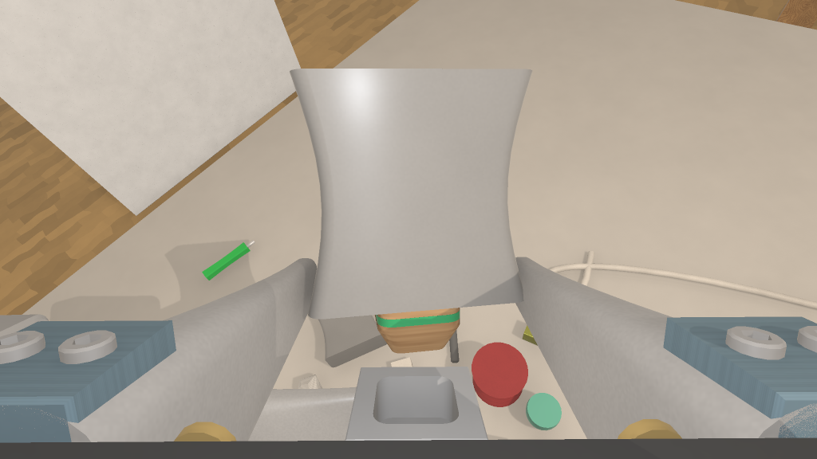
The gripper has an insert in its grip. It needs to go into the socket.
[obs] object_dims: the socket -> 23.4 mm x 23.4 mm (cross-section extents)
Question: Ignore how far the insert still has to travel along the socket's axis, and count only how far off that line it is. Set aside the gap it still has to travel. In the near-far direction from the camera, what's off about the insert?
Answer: It's too far from the camera.
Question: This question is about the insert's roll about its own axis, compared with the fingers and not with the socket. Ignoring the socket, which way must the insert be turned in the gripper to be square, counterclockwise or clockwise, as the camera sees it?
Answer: It must be turned clockwise in the gripper.
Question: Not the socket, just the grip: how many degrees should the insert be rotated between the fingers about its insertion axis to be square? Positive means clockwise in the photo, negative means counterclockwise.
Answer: 9°
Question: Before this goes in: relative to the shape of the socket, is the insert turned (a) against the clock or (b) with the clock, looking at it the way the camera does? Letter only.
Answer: a
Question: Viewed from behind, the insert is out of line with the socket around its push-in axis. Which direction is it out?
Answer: Counterclockwise
